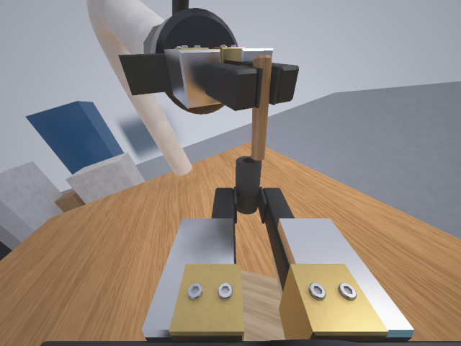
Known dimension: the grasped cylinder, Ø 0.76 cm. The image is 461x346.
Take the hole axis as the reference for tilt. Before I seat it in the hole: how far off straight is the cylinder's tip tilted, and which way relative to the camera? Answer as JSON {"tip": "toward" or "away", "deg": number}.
{"tip": "away", "deg": 5}
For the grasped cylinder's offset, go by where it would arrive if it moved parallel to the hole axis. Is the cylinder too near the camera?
Yes
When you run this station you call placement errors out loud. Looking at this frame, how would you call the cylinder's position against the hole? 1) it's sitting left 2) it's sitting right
2
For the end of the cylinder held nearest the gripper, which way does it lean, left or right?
left
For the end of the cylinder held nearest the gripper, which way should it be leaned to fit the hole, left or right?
right
